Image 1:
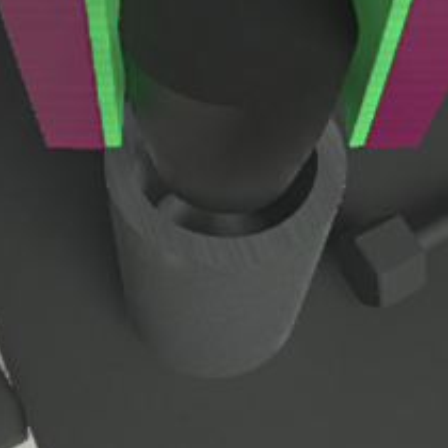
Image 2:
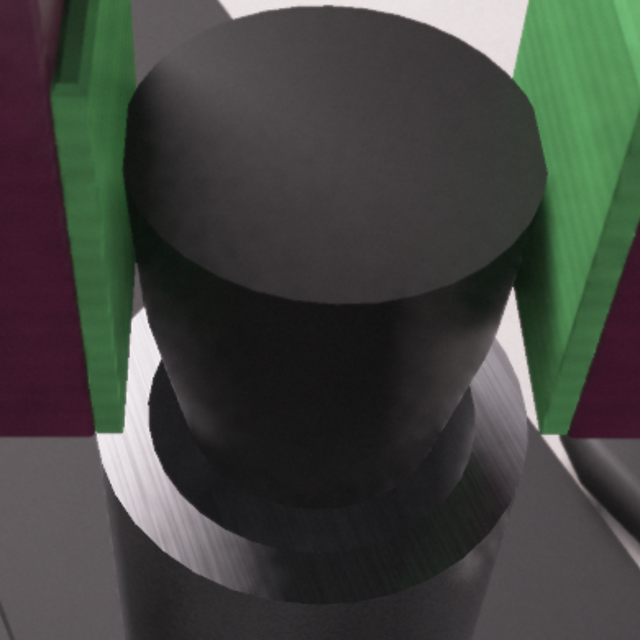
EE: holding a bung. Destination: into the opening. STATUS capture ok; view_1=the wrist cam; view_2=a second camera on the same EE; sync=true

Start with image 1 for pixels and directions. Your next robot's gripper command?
It's lined up and straight, so push it straight in.
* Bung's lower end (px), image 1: (226, 150)
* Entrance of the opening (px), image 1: (226, 155)
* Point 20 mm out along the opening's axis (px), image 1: (234, 63)
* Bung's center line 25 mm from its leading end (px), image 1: (237, 27)
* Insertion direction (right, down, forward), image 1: [-0.01, 0.67, 0.75]
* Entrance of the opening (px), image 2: (311, 405)
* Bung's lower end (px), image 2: (312, 396)
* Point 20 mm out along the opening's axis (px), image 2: (324, 237)
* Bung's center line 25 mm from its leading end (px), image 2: (330, 172)
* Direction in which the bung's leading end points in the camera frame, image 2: [-0.01, 0.67, 0.75]
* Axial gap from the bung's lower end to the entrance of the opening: 1 mm
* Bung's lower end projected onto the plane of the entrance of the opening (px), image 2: (311, 405)
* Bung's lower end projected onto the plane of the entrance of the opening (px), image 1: (225, 155)
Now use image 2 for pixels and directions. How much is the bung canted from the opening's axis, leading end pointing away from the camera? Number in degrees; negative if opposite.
0
